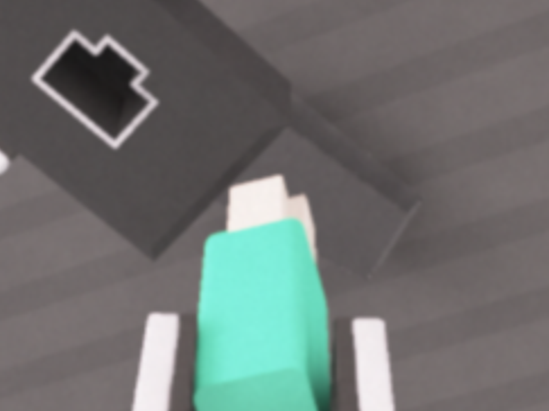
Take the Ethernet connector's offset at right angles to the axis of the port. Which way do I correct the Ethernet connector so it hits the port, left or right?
left

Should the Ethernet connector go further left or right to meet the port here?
left

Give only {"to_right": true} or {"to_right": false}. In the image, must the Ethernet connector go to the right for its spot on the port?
{"to_right": false}

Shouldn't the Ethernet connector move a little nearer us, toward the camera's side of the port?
Yes

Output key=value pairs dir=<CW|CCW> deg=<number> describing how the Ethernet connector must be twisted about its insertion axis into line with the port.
dir=CCW deg=33

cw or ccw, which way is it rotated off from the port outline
cw
